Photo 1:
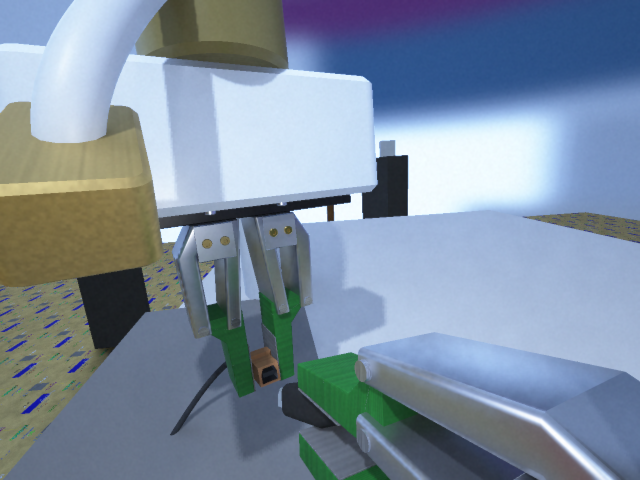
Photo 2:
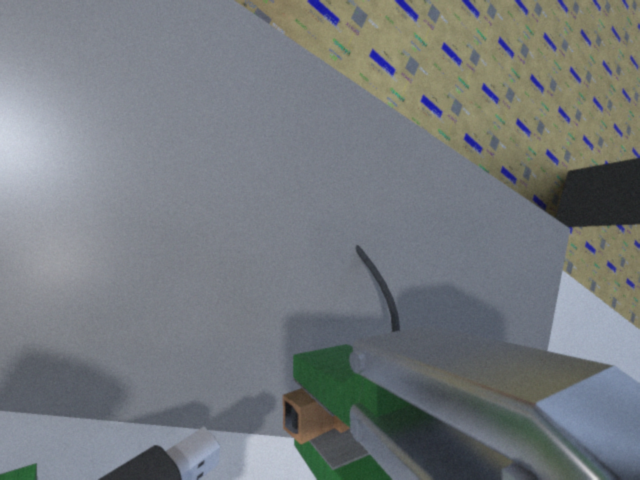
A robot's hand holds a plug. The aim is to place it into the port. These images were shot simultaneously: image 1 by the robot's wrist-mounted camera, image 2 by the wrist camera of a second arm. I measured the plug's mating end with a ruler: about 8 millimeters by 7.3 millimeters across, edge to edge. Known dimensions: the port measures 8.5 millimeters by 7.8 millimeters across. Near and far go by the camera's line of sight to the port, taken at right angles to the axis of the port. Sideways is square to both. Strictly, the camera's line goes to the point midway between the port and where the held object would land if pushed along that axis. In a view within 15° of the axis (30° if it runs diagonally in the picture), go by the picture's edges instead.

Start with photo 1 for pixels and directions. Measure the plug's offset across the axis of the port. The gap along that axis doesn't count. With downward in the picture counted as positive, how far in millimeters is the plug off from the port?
+1.6 mm

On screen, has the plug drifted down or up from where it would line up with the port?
Down

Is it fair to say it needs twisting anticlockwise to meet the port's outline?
Yes

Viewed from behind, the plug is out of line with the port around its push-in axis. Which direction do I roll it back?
Counterclockwise

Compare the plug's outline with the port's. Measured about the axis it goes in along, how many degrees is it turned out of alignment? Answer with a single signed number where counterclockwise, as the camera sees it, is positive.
-16 degrees

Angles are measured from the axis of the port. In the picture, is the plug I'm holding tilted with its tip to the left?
Yes

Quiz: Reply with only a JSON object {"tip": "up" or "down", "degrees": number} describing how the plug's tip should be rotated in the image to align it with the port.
{"tip": "up", "degrees": 17}
